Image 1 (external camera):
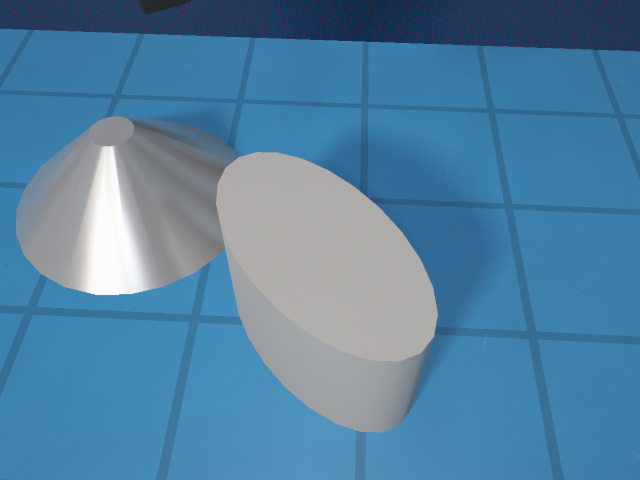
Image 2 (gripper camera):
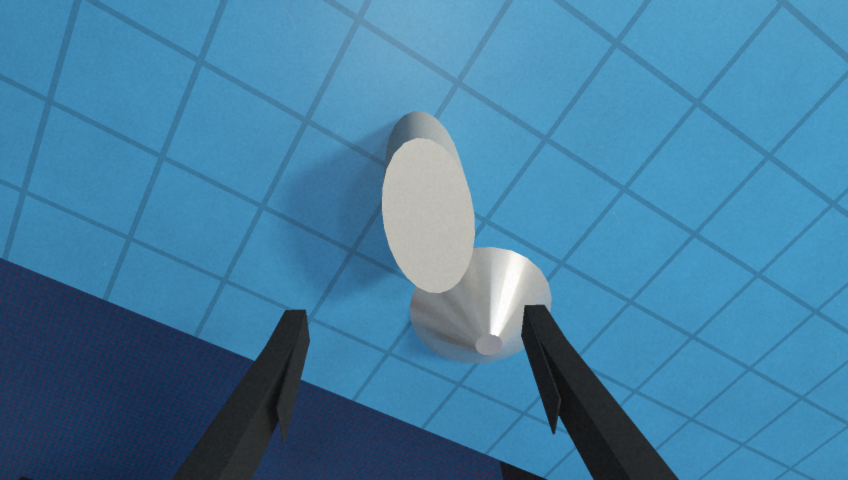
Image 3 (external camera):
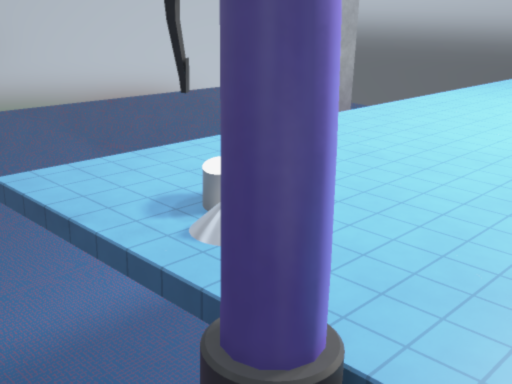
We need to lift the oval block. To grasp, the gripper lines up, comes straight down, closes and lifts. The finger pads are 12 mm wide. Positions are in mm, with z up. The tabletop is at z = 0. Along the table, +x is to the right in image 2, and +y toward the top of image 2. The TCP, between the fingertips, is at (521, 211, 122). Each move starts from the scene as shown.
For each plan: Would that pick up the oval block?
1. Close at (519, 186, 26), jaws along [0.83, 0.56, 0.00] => No.
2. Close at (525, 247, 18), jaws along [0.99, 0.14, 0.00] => No.
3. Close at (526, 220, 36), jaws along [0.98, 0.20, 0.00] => Yes.
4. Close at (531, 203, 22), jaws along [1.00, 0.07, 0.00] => Yes.
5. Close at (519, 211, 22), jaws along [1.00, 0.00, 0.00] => Yes.
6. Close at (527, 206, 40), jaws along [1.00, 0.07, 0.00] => Yes.
